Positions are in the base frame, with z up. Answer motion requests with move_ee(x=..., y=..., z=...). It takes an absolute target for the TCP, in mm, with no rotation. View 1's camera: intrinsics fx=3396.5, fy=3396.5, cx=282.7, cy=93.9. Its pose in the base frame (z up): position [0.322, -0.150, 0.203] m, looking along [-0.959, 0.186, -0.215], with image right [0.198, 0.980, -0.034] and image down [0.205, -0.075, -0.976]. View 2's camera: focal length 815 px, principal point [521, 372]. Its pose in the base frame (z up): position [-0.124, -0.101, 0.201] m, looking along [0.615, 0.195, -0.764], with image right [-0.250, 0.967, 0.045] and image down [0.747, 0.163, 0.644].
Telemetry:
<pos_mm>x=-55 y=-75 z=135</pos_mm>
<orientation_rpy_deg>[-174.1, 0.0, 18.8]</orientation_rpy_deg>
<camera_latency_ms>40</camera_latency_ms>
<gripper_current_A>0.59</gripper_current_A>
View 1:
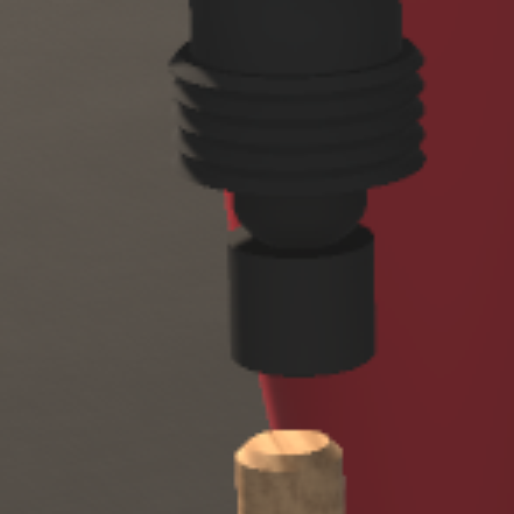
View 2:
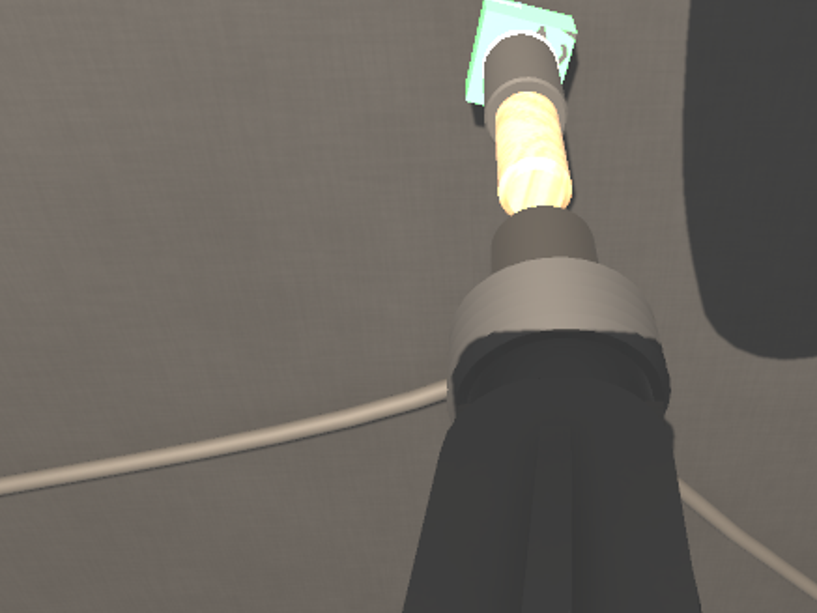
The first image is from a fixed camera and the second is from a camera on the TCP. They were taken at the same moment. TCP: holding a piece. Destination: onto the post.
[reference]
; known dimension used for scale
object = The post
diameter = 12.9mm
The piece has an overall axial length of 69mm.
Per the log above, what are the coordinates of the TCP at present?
x=-55 y=-75 z=135
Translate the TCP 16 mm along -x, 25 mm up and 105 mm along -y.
move_ee(x=-71, y=-180, z=160)
